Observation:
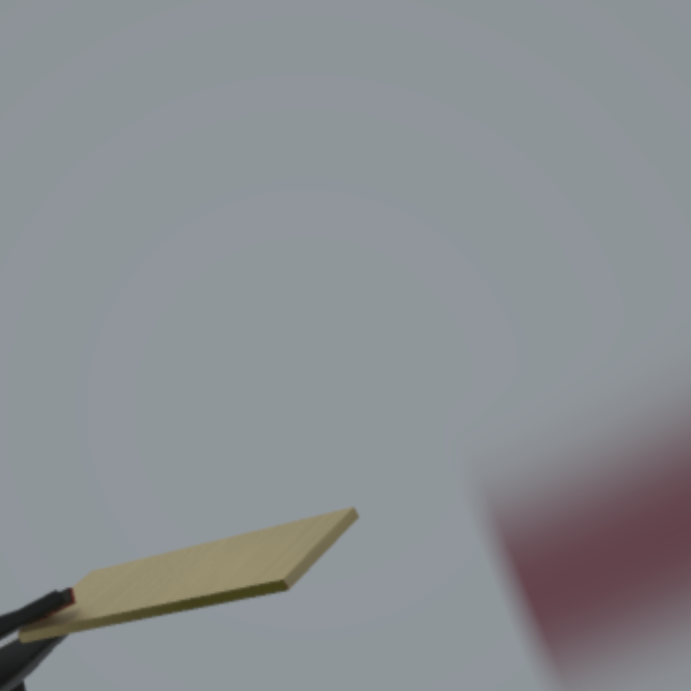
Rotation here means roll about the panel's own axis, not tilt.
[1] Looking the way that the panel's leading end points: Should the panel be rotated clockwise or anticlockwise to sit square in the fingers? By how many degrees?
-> 31.3° anticlockwise
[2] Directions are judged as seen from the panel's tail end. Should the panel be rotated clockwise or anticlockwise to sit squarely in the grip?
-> Anticlockwise
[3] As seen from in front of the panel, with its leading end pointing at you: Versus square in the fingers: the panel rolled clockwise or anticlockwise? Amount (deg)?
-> 31.3° anticlockwise
